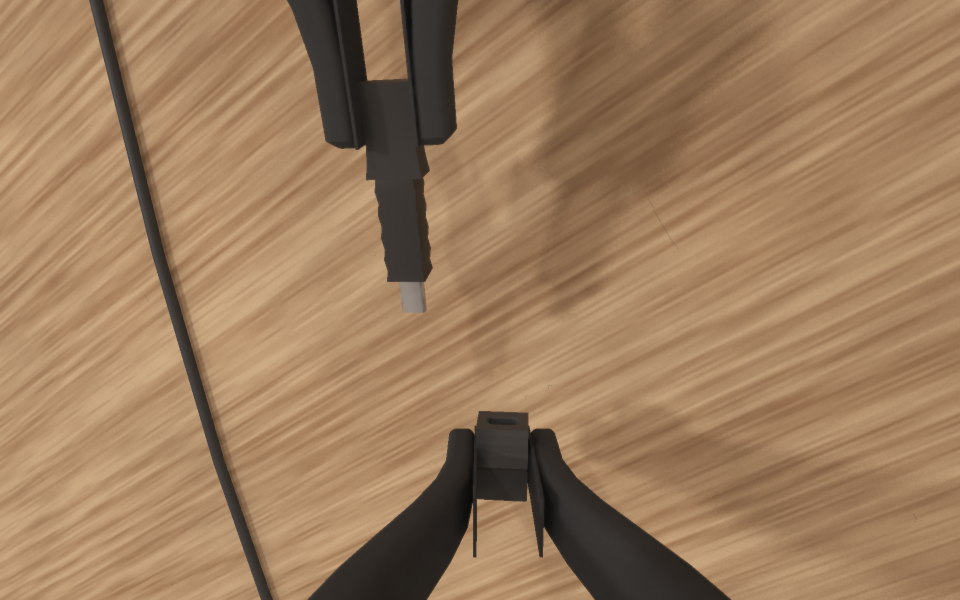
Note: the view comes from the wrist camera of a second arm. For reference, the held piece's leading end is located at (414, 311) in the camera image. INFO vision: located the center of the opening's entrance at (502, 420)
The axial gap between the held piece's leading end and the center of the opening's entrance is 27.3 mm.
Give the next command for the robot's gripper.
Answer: Swing the held piece's rear end 3° right and 6° away from the camera, pivoting on its tip. Roll it 3° counterclockwise, as seen from its rear end. Shift the held piece 23.8 mm right and 15.5 mm towards the camera. Then push it straight in.

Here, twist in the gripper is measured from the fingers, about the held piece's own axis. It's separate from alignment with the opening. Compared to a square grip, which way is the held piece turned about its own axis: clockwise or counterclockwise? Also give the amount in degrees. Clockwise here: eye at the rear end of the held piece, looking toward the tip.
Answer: clockwise, 3°

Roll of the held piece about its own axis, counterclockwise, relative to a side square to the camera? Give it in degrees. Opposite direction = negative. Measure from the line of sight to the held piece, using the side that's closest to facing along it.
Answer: -17

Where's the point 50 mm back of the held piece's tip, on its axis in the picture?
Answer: (393, 129)

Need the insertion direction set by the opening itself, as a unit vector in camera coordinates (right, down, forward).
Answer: [0.01, 0.94, 0.34]

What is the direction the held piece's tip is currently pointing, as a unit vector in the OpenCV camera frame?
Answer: [0.05, 0.90, 0.44]

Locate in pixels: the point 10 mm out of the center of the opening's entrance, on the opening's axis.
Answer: (502, 388)

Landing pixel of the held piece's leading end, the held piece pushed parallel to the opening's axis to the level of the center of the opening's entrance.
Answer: (419, 395)
